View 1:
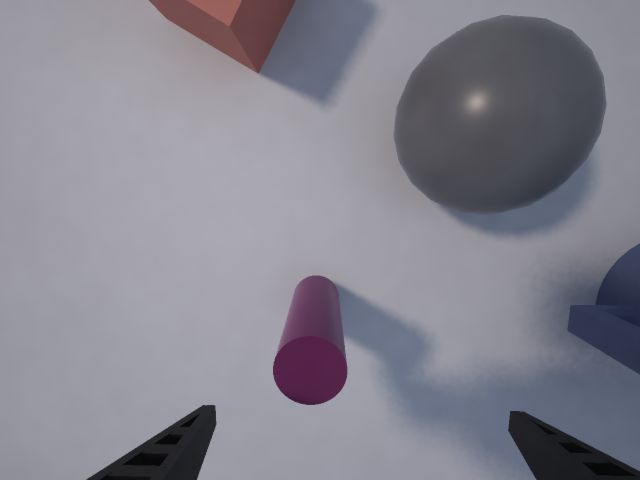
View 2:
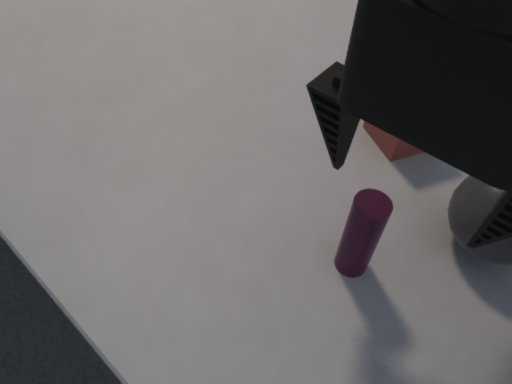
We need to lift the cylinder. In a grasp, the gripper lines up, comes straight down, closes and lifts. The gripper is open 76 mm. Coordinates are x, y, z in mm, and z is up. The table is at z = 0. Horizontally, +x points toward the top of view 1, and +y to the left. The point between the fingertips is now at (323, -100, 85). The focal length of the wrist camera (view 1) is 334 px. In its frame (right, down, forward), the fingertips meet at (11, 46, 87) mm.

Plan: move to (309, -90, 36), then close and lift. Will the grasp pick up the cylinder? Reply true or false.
false

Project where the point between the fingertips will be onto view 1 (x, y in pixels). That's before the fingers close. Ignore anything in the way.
(324, 367)

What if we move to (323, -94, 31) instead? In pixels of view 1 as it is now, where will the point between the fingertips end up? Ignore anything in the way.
(332, 329)

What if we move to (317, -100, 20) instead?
(346, 332)
